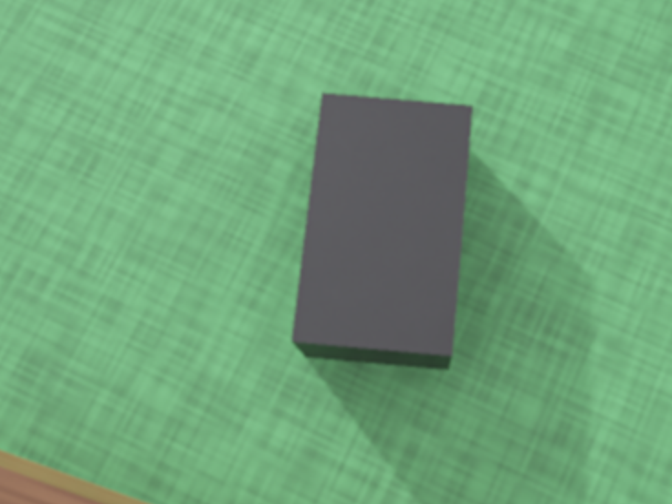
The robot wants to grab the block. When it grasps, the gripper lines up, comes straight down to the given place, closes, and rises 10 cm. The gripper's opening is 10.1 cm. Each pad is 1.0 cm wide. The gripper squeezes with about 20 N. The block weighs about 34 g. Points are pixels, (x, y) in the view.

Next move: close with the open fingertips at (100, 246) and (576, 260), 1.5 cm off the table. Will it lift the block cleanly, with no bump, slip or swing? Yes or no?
Yes
